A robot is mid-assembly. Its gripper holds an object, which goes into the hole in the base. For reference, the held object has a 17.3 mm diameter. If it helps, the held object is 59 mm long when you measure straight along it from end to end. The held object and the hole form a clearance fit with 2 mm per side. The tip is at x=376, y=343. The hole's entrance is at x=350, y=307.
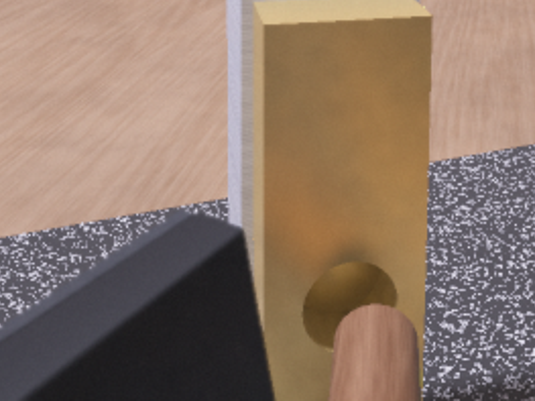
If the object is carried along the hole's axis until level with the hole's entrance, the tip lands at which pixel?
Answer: x=362, y=308

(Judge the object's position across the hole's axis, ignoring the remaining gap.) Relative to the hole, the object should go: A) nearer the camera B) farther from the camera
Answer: A

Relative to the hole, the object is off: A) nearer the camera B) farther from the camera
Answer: B

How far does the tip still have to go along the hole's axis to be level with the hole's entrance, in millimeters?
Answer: 12.4 mm

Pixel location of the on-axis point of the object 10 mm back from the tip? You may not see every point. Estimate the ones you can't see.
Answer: x=375, y=375

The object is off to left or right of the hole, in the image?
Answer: Right

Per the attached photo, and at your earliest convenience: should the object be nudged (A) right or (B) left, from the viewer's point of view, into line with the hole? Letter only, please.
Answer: B

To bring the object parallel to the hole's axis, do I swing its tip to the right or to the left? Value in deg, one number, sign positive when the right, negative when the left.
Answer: -14

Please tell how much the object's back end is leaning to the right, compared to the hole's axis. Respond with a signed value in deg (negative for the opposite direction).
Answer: -14

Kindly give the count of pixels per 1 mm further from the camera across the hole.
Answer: 4.1

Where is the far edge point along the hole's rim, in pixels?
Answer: x=366, y=347

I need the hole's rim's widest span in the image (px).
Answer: 101

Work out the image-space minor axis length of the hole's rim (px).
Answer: 85
